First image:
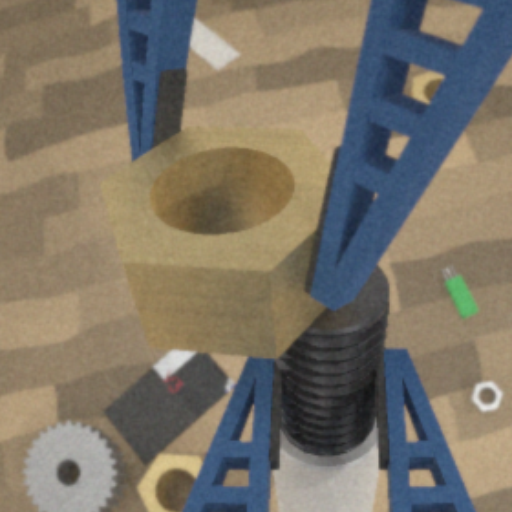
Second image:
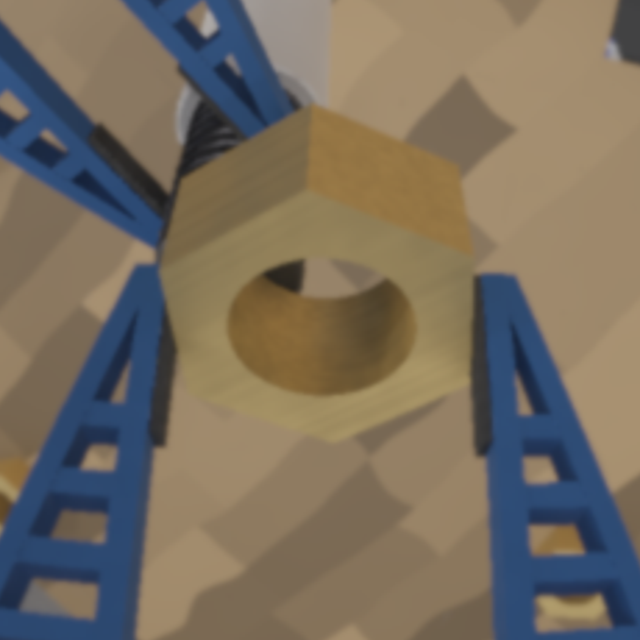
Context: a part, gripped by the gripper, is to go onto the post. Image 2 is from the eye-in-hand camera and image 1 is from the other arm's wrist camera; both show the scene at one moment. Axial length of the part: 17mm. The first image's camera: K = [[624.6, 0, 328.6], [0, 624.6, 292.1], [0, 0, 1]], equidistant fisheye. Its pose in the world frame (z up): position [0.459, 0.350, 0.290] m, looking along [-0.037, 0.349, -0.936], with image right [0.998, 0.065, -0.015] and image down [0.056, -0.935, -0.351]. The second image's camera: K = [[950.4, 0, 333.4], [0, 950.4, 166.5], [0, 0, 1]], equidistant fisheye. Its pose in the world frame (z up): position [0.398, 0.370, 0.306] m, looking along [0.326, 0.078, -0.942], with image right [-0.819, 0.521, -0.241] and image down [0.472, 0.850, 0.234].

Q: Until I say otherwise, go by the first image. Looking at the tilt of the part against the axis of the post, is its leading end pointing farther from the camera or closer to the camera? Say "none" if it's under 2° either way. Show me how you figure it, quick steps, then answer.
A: Leading end at [233, 274]
10 mm back along its center line: [226, 225]
If it were straight, that would be at [226, 225]
The difference has a component of 0.0 px closer to the camera
At about 4.38 px/mm, that's 0.0 / 4.38 = 0.0 mm
Its tail end leans asin(0.0 / 10) = 0° that way
=> none
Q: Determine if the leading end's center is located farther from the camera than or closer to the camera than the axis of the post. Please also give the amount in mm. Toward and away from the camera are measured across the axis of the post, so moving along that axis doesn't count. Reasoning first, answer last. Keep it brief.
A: The first image: leading end at [233, 274], post at [328, 285]
The second image: leading end at [324, 234], post at [226, 281]
Let g be the gap along the axis, d the offset away from the first image's camera, and s the offset to the right in the first image
s ≈ -14.7 mm
In the first image it looks 1.5 mm out along the axis: 0.7 g + 0.71 d + 0.08 s = 1.5
In the second image it looks 10.8 mm across the axis (right is positive): 0.82 d - 0.57 s = 10.8
Solving: g = 0.8 mm, d = 3.0 mm
=> farther, 3.0 mm
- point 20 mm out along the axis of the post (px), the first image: [329, 179]
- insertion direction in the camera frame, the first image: [-0.01, 0.69, 0.72]
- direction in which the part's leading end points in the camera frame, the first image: [-0.01, 0.69, 0.72]
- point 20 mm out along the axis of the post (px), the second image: [209, 396]
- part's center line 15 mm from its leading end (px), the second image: [322, 319]
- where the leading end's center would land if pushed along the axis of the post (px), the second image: [324, 230]
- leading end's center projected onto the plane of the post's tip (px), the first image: [233, 278]
